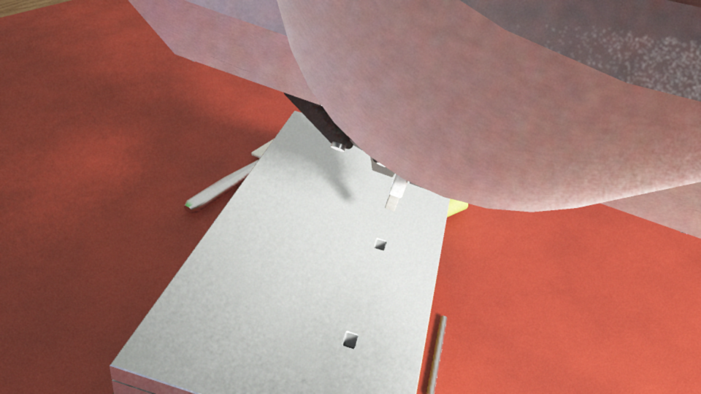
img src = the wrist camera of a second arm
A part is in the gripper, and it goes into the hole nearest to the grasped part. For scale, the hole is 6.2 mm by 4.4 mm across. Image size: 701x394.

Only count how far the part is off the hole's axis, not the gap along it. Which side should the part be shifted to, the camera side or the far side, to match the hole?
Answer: The camera side, 1.6 mm.
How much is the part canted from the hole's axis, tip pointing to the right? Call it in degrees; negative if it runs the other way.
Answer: -5
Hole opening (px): (380, 244)
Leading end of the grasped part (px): (390, 205)
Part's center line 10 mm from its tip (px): (398, 186)
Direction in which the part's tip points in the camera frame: [-0.25, 0.76, 0.60]
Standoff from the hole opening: 19.8 mm
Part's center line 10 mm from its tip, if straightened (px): (395, 186)
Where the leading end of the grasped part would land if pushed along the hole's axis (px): (381, 242)
